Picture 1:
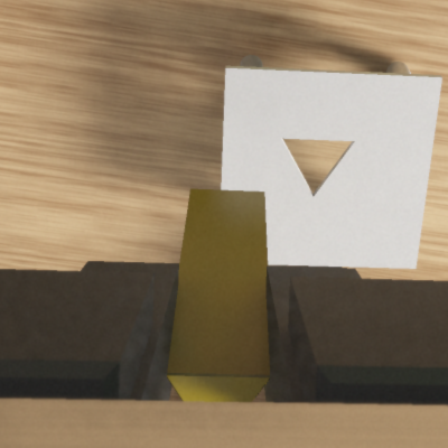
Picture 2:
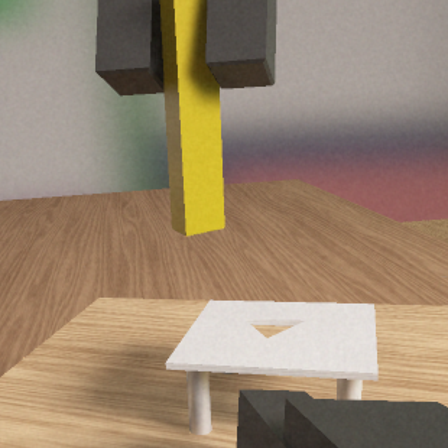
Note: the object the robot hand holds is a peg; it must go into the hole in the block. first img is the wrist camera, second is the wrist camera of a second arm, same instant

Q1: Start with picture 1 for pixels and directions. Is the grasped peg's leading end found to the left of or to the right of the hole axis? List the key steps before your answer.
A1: Tip at (227, 208), hole at (316, 159)
Gap along the axis ≈ 23.3 mm
Pushed straight in, it lands at (228, 155)
Its miss has a component of 87.2 px to the left
Scale that way ≈ 4.83 px/mm
Offset = 87.2 / 4.83 = 18.1 mm
Final answer: Left
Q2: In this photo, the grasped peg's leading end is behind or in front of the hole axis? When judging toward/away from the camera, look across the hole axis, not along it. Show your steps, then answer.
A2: Picture 1: tip at (227, 208), hole at (316, 159)
Picture 2: tip at (194, 231), hole at (272, 325)
Let g be the gap along the axis, d the offset away from picture 1's camera, and s the offset to the right in picture 1
s ≈ -18.1 mm
In picture 1 it looks 5.9 mm out along the axis: 0.43 g + 0.9 d + 0.1 s = 5.9
In picture 2 it looks 22.8 mm out along the axis: 0.94 g - 0.34 d = 22.8
Solving: g = 23.3 mm, d = -2.6 mm
Final answer: In front
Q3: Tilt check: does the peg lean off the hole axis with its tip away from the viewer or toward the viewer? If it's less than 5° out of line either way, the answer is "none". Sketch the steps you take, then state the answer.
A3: Tip at (227, 208)
50 mm back along its center line: (218, 377)
If it were straight, that would be at (220, 390)
The difference has a component of 13.3 px toward the viewer
At about 6.25 px/mm, that's 13.3 / 6.25 = 2.1 mm
Its back end leans asin(2.1 / 50) = 2° that way, so its tip points away from the viewer
Final answer: none
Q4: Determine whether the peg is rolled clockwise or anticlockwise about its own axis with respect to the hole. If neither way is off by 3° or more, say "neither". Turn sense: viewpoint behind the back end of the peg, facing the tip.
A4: neither
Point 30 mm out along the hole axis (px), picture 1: (329, 230)
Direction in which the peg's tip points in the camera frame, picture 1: [-0.05, -0.35, 0.93]
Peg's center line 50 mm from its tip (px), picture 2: (183, 9)
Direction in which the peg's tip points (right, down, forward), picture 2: [0.06, 0.97, 0.23]
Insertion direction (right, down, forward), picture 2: [0.06, 0.96, 0.27]
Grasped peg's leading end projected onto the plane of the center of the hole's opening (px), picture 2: (199, 323)
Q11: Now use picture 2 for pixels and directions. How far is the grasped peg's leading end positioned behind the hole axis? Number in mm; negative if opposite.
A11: 3.6
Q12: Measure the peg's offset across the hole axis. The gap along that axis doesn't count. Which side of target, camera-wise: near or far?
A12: Far.
